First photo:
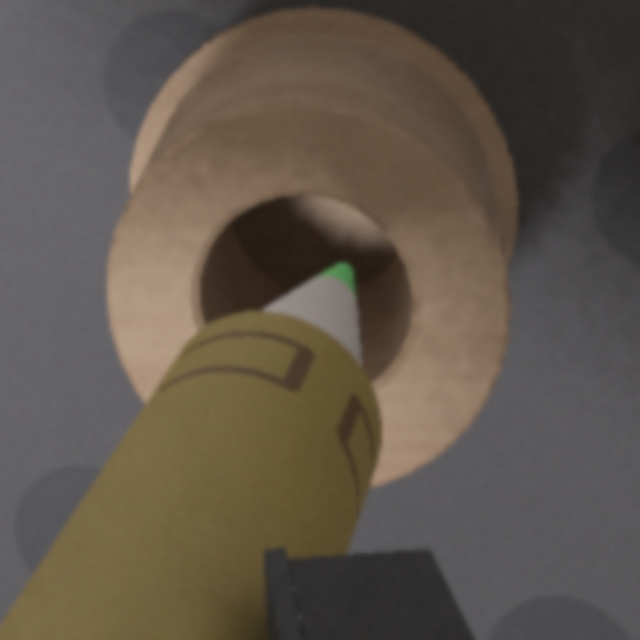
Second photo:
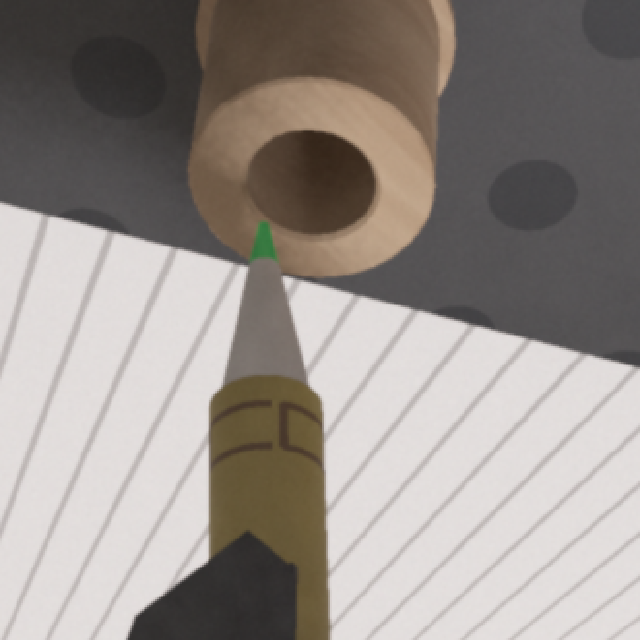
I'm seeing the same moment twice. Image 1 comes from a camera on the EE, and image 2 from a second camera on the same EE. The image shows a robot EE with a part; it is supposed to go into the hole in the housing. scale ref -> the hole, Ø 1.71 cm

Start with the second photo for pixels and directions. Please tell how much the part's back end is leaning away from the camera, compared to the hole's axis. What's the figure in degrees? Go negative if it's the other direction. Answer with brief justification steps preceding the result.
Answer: Leading end at (263, 225)
30 mm back along its center line: (266, 422)
If it were straight, that would be at (242, 408)
The difference has a component of 12.4 px farther from the camera
At about 5.32 px/mm, that's 12.4 / 5.32 = 2.3 mm
Its back end leans asin(2.3 / 30) = 4° that way, so its leading end points closer to the camera
Final answer: 4
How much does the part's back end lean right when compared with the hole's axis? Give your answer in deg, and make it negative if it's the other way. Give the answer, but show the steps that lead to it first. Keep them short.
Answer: Leading end at (263, 225)
30 mm back along its center line: (266, 422)
If it were straight, that would be at (242, 408)
The difference has a component of 25.5 px right
At about 8.36 px/mm, that's 25.5 / 8.36 = 3.1 mm
Its back end leans asin(3.1 / 30) = 6° that way, so its leading end points left
Final answer: 6
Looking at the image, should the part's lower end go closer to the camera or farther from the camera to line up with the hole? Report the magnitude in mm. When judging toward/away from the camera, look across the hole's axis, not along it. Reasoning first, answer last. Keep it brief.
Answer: The second photo: leading end at (263, 225), hole at (311, 188)
The first photo: leading end at (343, 272), hole at (304, 301)
Let g be the gap along the axis, d the offset away from the second photo's camera, and s the offset to the right in the second photo
s ≈ -5.6 mm
In the second photo it looks 5.1 mm out along the axis: 0.67 g + 0.74 d + 0.02 s = 5.1
In the first photo it looks -2.7 mm out along the axis: 0.33 g - 0.58 d + 0.74 s = -2.7
Solving: g = 6.5 mm, d = 1.2 mm
Final answer: closer, 1.2 mm
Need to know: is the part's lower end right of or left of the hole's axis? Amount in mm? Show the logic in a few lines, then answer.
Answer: Leading end at (263, 225), hole at (311, 188)
Gap along the axis ≈ 6.5 mm
Pushed straight in, it lands at (267, 189)
Its miss has a component of 42.9 px left
Scale that way ≈ 7.63 px/mm
Offset = 42.9 / 7.63 = 5.6 mm
Final answer: left, 5.6 mm
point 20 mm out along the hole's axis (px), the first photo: (289, 397)
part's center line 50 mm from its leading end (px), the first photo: (188, 587)
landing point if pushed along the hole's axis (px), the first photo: (346, 246)
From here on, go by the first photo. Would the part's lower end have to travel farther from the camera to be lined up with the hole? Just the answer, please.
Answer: yes
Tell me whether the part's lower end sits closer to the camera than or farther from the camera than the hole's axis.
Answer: closer
